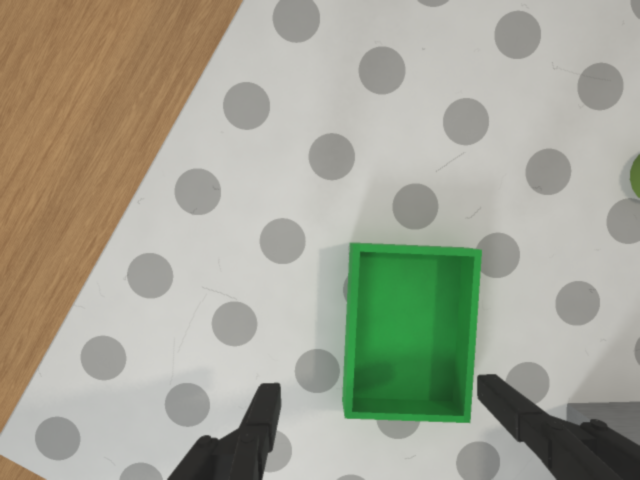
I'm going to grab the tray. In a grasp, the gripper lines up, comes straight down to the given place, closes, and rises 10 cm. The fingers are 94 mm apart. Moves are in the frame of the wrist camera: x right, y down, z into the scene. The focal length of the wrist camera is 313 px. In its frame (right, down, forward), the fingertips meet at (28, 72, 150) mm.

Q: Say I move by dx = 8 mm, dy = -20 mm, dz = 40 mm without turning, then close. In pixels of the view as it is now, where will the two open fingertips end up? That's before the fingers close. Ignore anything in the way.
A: (302, 328) and (456, 322)

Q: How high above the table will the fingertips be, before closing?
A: 3 mm

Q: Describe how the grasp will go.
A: A finger hits the tray on the way in.

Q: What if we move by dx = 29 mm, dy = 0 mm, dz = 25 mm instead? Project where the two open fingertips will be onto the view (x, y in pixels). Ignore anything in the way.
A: (339, 372) and (506, 366)

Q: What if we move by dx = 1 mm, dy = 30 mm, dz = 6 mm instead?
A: (285, 450) and (473, 442)

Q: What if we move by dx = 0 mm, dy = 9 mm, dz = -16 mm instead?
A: (276, 435) and (495, 426)

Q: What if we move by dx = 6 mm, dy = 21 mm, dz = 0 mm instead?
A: (293, 438) and (488, 430)

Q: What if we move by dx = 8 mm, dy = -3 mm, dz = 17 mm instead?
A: (300, 373) and (475, 366)

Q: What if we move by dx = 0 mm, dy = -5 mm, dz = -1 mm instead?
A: (280, 386) and (478, 378)

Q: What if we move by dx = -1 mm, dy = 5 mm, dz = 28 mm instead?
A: (285, 378) and (450, 372)

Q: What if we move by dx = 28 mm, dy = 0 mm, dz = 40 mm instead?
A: (335, 362) and (489, 356)
